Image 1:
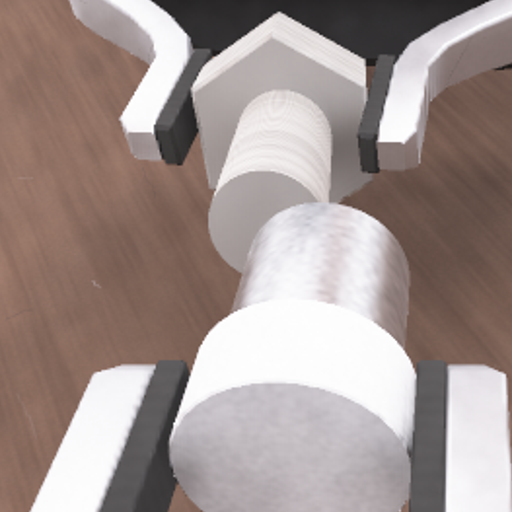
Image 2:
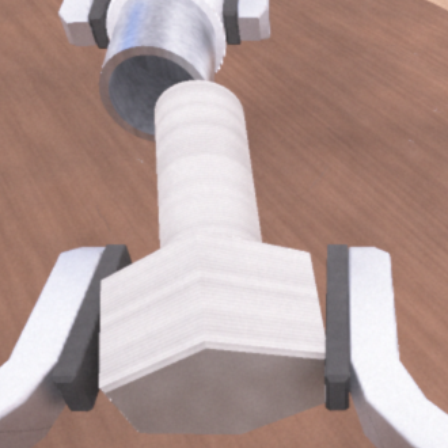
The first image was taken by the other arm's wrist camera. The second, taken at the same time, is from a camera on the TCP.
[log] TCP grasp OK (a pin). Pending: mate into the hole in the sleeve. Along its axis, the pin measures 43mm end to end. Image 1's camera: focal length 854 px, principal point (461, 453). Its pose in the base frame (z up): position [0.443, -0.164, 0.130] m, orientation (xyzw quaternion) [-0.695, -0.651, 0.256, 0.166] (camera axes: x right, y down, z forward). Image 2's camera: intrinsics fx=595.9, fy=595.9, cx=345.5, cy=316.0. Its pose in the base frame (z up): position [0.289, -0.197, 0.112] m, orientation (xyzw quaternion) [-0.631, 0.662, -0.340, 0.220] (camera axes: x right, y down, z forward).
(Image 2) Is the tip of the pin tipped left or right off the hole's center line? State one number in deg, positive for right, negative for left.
-8.1

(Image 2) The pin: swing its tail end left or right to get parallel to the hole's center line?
Left

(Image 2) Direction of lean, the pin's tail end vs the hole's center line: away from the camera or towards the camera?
Away
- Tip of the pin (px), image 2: (200, 116)
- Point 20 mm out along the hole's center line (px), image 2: (139, 186)
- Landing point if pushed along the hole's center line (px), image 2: (203, 89)
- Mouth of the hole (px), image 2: (156, 97)
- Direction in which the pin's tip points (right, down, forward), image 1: [0.10, 0.61, -0.79]
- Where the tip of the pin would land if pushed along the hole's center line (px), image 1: (257, 265)
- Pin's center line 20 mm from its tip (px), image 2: (210, 227)

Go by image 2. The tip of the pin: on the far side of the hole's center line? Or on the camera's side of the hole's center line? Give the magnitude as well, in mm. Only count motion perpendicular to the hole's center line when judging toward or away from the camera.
3.4 mm to the camera's side

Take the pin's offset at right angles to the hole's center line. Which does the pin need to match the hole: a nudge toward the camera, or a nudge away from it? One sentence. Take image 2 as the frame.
It needs a nudge away from the camera.
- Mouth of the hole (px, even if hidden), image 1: (329, 275)
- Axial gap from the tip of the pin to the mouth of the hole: 6.9 mm
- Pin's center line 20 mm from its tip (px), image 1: (280, 163)
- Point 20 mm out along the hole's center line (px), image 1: (348, 177)
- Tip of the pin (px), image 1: (268, 228)

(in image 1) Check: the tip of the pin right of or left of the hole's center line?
Left

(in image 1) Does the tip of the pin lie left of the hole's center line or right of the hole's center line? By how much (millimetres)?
7.1 mm left
